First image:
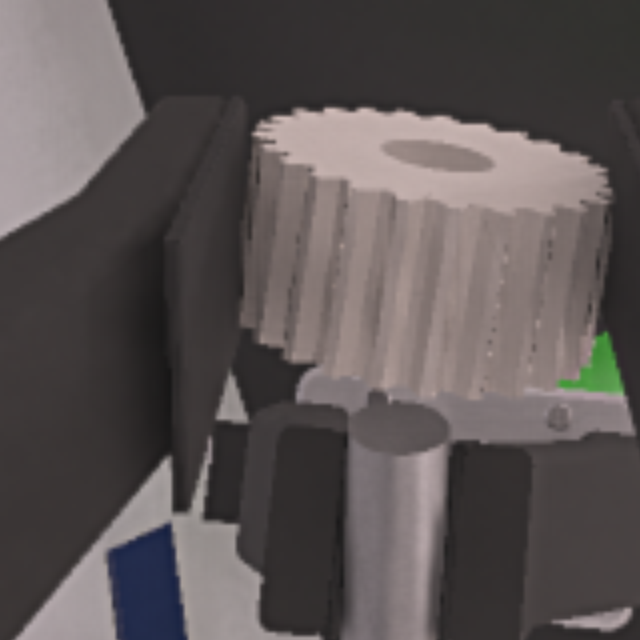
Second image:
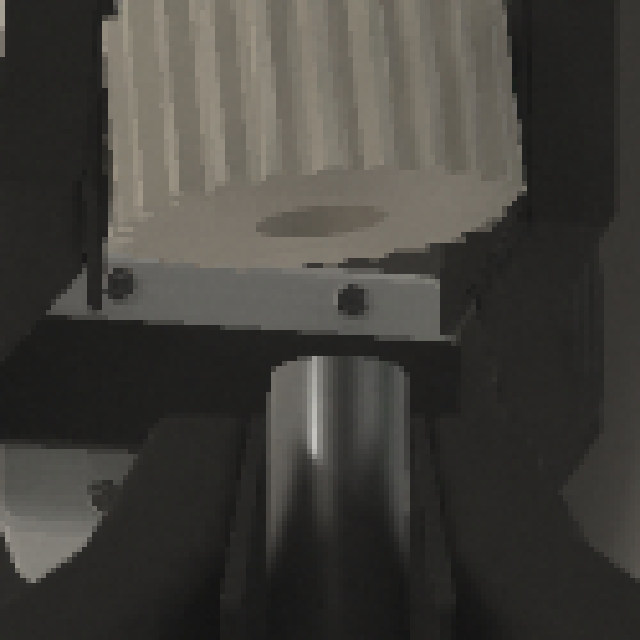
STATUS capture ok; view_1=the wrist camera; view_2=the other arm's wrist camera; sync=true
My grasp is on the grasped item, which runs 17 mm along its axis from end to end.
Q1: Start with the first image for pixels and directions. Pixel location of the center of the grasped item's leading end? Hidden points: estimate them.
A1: [411, 323]
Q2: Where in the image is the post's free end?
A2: [399, 427]
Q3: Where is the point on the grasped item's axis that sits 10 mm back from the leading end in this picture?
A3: [426, 225]
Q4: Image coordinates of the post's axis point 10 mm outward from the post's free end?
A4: [402, 340]
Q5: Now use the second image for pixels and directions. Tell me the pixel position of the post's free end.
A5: [338, 375]
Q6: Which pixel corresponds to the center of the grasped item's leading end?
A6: [320, 222]
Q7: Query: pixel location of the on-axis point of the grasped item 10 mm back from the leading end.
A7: [308, 107]
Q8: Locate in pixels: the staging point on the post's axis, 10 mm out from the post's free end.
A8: [338, 255]
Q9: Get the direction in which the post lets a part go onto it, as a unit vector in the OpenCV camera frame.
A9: [0.00, 0.95, -0.30]
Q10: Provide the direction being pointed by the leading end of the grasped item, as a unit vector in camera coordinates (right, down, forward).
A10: [0.10, 0.98, -0.17]
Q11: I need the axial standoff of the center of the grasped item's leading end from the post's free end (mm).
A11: 15.3
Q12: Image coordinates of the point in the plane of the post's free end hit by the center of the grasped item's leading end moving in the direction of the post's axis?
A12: [319, 398]
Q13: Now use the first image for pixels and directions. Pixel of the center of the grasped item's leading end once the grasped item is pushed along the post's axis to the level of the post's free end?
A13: [405, 462]
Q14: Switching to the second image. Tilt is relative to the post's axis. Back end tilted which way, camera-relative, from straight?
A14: Toward the camera.
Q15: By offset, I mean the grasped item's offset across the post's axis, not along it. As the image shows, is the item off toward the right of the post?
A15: No
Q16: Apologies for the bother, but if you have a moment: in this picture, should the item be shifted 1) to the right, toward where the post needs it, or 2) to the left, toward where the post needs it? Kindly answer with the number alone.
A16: 1
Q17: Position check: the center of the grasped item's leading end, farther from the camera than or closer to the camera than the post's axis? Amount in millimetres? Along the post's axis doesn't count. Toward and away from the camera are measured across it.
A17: 6.4 mm farther
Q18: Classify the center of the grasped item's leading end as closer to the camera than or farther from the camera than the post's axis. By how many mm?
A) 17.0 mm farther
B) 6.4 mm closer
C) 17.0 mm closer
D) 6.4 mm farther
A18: D
